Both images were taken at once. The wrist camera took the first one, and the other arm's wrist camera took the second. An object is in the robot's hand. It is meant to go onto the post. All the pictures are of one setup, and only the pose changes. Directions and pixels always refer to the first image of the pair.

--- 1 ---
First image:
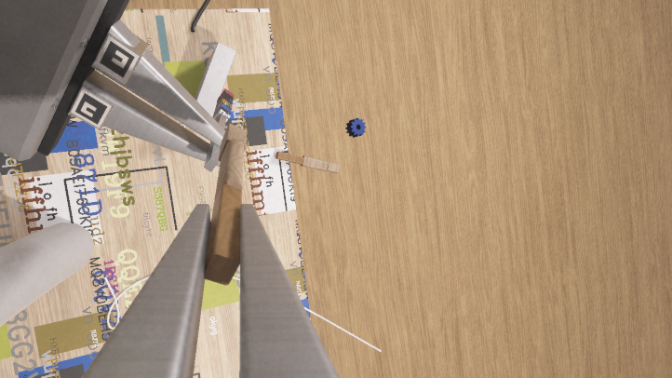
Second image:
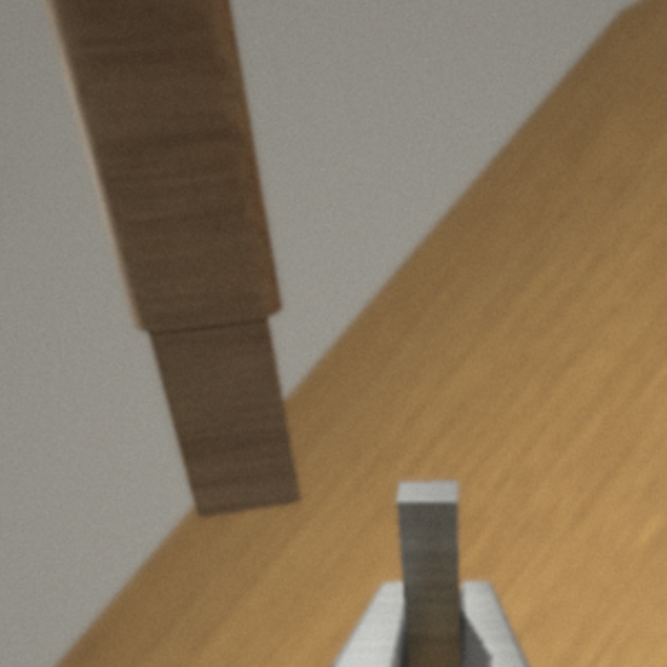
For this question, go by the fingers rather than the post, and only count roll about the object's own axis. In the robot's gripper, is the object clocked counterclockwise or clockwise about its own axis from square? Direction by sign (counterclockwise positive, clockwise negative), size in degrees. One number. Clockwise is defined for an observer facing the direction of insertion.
-23
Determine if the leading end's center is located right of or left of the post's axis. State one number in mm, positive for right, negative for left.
9
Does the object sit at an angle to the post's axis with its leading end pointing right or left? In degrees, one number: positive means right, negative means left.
-1
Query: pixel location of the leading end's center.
(233, 136)
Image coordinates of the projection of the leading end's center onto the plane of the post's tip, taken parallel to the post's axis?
(233, 136)

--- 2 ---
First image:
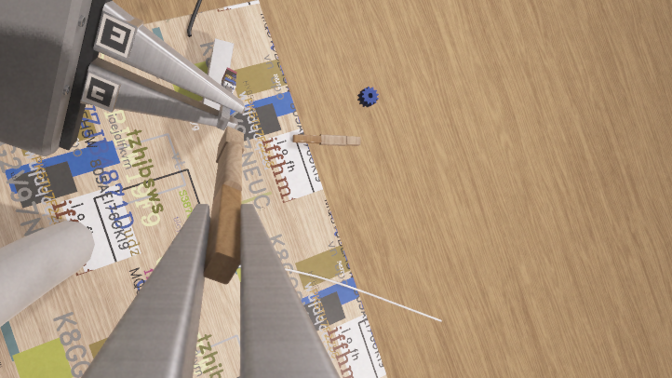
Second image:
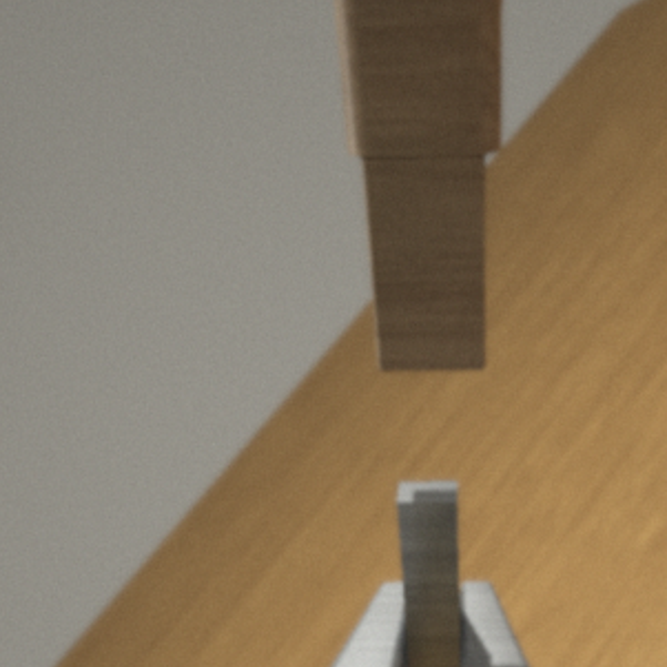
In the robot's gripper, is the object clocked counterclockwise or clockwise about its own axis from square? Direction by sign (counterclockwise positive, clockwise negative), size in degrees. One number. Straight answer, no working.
-26
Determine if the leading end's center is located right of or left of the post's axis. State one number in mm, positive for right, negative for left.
5
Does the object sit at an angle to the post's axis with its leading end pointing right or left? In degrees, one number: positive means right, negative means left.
0
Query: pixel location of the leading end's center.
(231, 139)
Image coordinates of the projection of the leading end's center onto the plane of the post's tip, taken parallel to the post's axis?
(231, 129)

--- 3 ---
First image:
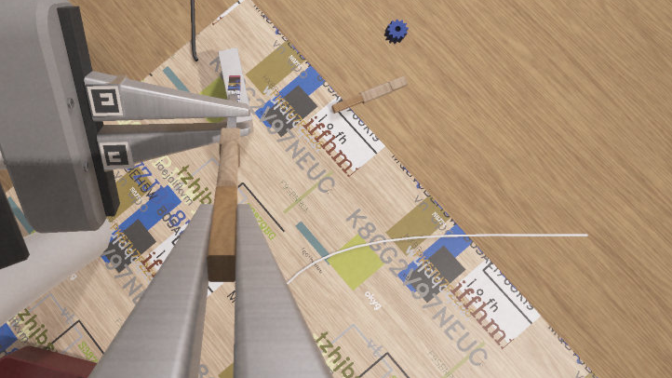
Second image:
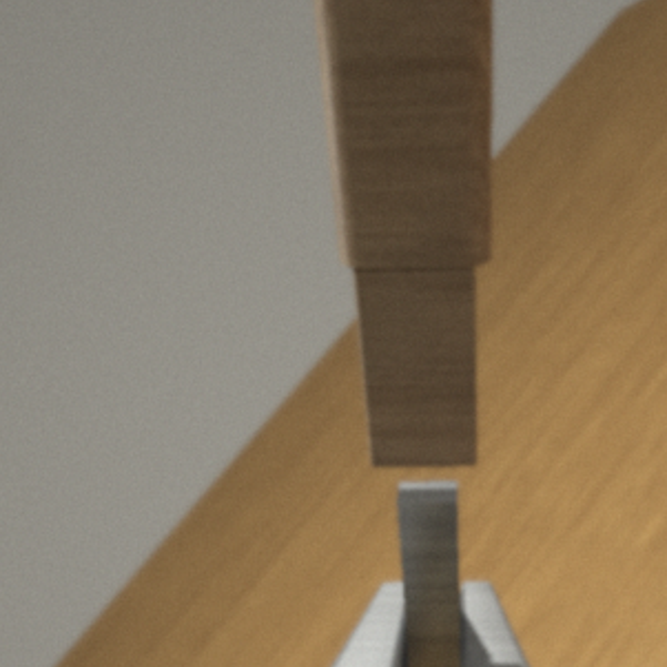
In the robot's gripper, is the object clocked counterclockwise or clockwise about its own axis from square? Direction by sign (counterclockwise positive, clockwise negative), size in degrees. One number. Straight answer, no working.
0
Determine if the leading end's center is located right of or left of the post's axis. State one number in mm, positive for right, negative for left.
0
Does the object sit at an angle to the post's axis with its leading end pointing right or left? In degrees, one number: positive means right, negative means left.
0
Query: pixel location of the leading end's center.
(230, 139)
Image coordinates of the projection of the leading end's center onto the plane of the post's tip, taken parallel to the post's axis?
(231, 135)

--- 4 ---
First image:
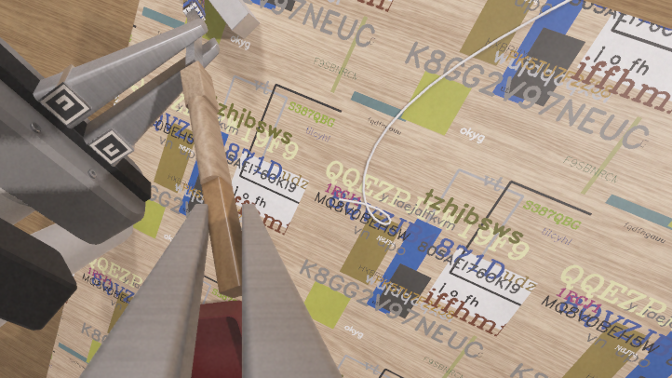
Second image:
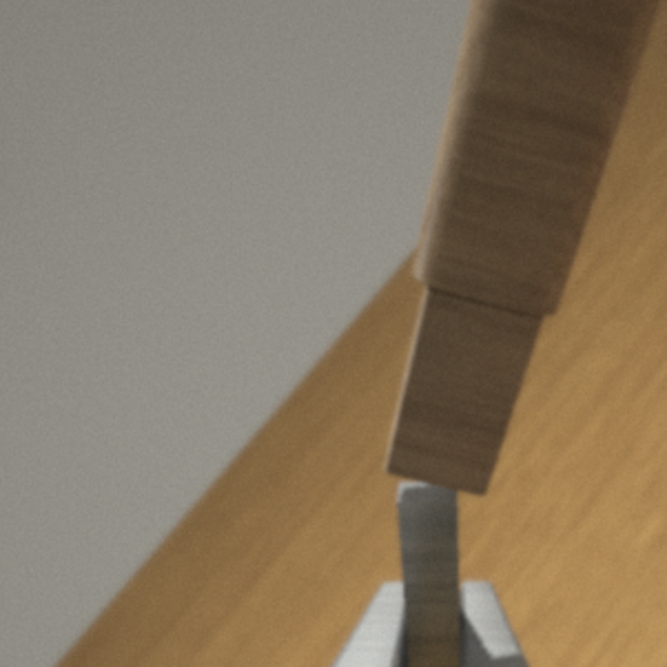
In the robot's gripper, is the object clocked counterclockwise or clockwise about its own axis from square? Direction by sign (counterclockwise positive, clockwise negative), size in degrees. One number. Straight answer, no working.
27
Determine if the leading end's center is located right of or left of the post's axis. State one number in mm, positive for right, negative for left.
1
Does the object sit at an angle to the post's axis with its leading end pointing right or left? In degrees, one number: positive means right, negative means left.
-7
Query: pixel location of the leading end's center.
(196, 74)
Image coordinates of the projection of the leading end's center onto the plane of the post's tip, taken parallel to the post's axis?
(196, 70)
